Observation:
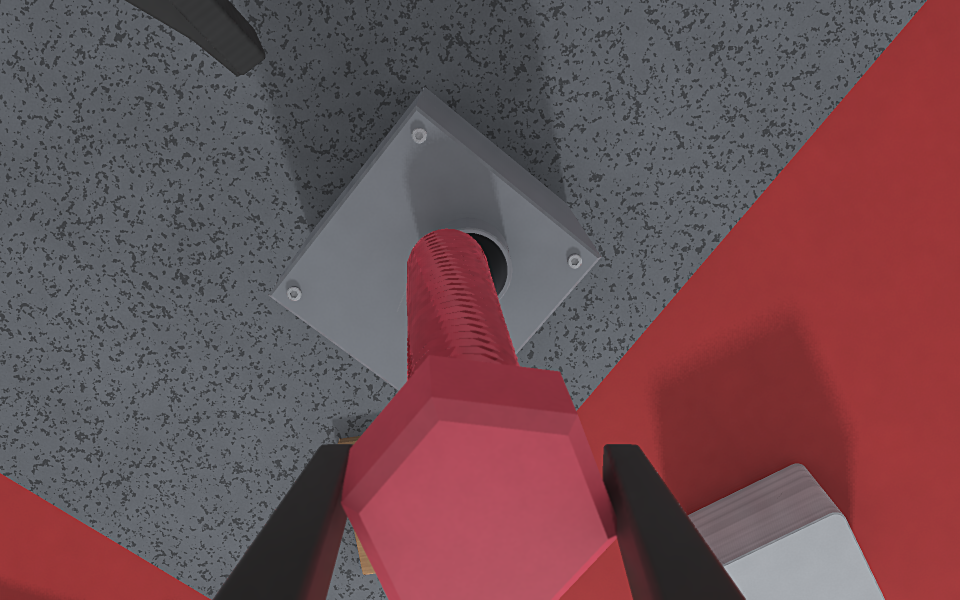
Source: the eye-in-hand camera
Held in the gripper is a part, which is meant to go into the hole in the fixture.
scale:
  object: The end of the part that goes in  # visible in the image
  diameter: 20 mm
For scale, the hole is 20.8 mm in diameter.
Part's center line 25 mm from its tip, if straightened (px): (446, 294)
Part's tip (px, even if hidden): (446, 266)
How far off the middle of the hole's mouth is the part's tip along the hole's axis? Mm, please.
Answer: Can't tell exactly from nearly end-on: probably 0 to 20 mm. A side view would help.
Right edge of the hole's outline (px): (507, 270)
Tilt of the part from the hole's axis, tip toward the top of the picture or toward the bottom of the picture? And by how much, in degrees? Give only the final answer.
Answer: Up, 1 deg
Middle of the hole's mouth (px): (468, 271)
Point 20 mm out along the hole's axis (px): (469, 292)
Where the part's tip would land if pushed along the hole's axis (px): (447, 251)
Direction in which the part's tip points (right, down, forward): [-0.07, -0.31, 0.95]
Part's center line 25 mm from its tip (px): (451, 297)
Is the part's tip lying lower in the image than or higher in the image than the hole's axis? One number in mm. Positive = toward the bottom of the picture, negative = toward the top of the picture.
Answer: -5.5
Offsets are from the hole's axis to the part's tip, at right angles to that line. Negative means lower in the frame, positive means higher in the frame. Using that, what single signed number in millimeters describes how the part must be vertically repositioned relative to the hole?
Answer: -5.5 mm
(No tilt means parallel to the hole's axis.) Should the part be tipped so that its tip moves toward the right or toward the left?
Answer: Its tip should move toward the right.
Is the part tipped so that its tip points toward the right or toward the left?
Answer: Its tip points toward the left.
